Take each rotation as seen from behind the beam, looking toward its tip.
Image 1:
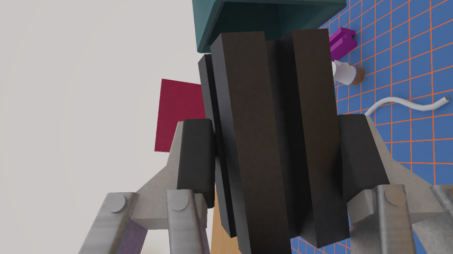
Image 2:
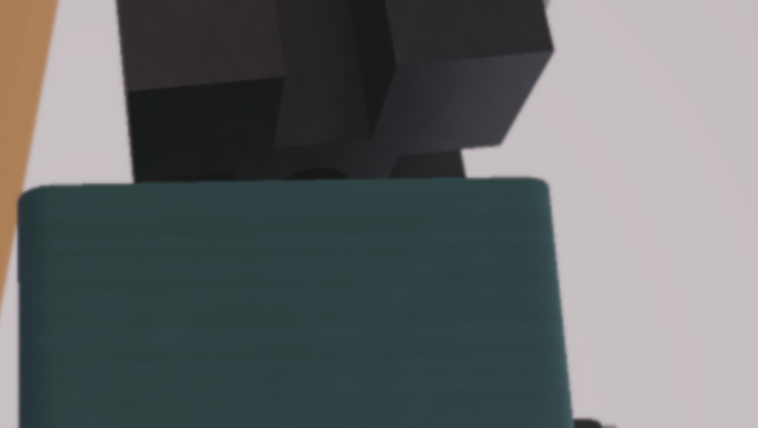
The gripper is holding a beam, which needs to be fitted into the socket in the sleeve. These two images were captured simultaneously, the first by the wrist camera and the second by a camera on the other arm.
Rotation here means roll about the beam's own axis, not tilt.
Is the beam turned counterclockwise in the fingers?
No
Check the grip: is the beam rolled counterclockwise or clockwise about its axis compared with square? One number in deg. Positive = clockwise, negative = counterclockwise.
19
